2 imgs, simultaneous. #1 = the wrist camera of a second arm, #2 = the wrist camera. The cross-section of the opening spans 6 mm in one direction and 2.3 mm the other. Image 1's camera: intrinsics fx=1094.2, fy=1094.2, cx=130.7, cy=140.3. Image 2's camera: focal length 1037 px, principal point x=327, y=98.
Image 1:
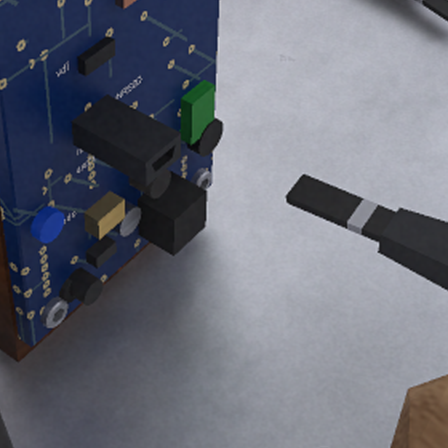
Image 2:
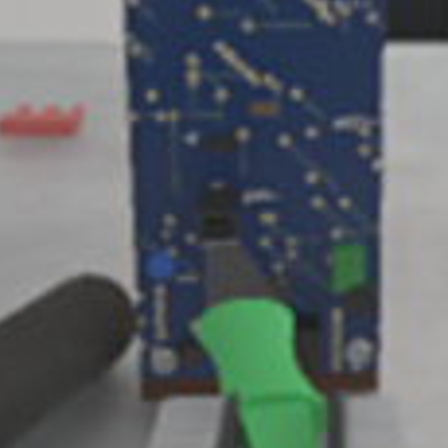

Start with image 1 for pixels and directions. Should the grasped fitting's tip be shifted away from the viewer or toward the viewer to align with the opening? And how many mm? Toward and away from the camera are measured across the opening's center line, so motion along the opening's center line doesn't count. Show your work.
Image 1: tip at x=293, y=189, opening at x=163, y=159
Image 2: tip at x=215, y=227, opening at x=217, y=224
Let g be the gap along the axis, d the offset away from image 1's camera, and s the offset downward in image 1
s ≈ -5.3 mm
In image 1 it looks 18.4 mm out along the axis: 0.89 g + 0.46 d + 0.01 s = 18.4
In image 2 it looks -0.4 mm across the axis (right is positive): 0.69 d - 0.72 s = -0.4
Solving: g = 23.9 mm, d = -6.1 mm
Answer: Away, 6.1 mm

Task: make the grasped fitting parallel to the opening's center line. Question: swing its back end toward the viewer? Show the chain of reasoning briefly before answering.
Tip at x=293, y=189
20 mm back along its center line: x=425, y=245
If it were straight, that would be at x=418, y=255
The difference has a component of 2.7 px away from the viewer
At about 1.79 px/mm, that's 2.7 / 1.79 = 1.5 mm
Its back end leans asin(1.5 / 20) = 4° that way, so its tip points toward the viewer
Answer: Yes

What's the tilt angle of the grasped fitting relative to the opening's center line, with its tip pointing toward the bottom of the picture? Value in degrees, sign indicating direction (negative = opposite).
5

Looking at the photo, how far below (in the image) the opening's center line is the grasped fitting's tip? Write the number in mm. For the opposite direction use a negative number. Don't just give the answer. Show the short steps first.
Tip at x=293, y=189, opening at x=163, y=159
Gap along the axis ≈ 23.8 mm
Pushed straight in, it lands at x=163, y=121
Its miss has a component of 34.0 px toward the top of the picture
Scale that way ≈ 6.4 px/mm
Offset = 34.0 / 6.4 = 5.3 mm
Answer: -5.3

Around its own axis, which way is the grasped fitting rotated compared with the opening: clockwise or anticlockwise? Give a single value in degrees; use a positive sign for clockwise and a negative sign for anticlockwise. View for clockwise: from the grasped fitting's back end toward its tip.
0
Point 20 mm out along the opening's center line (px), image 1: x=267, y=216
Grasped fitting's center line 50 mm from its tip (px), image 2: x=254, y=357
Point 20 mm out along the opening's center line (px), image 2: x=216, y=261
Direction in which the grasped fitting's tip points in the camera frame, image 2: [-0.20, -0.23, 0.95]
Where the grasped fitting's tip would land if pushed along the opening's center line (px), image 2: x=216, y=185
